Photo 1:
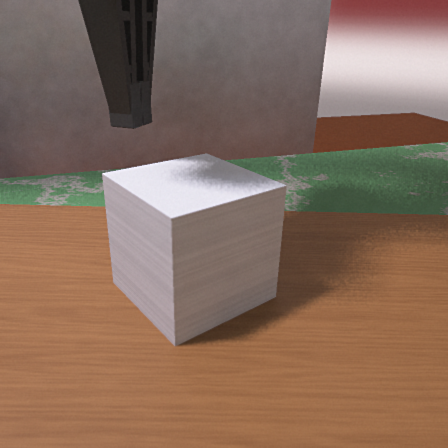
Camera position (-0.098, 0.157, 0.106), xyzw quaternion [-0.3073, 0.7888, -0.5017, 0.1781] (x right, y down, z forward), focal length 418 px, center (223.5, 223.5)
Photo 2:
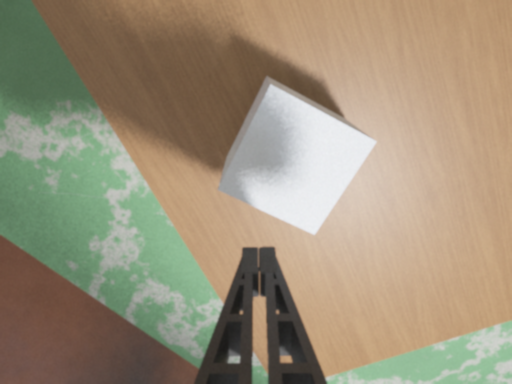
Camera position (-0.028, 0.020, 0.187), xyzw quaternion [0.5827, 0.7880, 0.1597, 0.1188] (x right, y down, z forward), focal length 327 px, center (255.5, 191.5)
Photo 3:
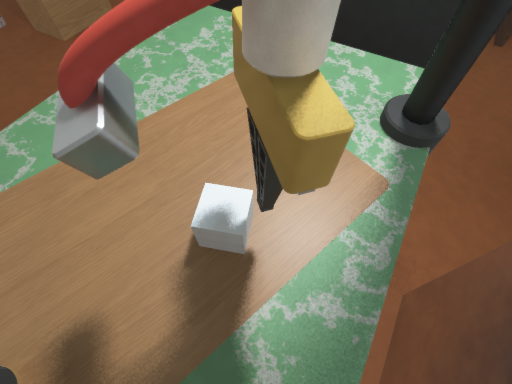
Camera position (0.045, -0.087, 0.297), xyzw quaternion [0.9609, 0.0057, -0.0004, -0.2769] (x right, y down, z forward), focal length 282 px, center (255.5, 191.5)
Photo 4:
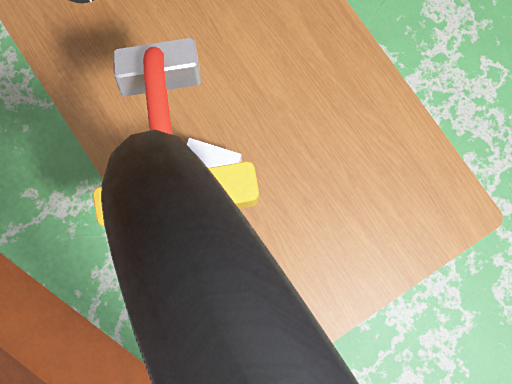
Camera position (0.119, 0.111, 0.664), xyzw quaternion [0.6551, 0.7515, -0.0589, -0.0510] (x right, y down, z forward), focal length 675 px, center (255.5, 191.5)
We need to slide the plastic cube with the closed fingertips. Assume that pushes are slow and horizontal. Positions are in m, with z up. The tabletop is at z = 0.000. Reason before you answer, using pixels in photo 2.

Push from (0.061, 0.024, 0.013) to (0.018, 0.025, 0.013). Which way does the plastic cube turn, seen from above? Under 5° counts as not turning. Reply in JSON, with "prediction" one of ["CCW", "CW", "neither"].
Center of mass: (289, 150)
Path: (219, 209) to (240, 143)
Looking along the push, its line passes 0.024 m left of the center of mass.
Pushing on the left turns it clockwise.
Answer: {"prediction": "CW"}
